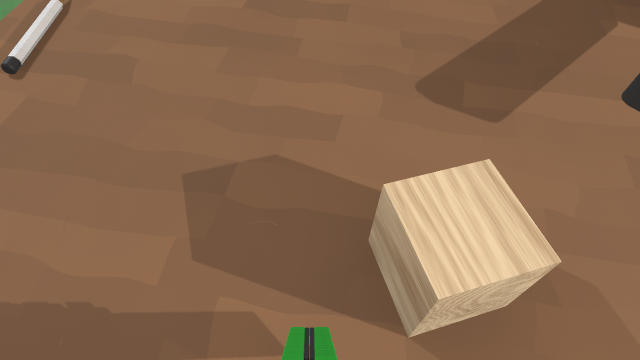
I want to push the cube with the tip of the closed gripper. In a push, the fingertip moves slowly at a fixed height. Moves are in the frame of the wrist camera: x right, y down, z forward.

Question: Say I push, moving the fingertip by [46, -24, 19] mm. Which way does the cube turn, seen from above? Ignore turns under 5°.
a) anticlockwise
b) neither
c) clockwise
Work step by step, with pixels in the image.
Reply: The push goes from [309, 346] to [425, 266].
In the image, it goes mostly right.
The center of mass is at [448, 249]. Projected to the push's height, it's at [440, 261].
The push's line passes through the center of mass.
Pushing right, through the center of mass, slides it with almost no turn.
Answer: b
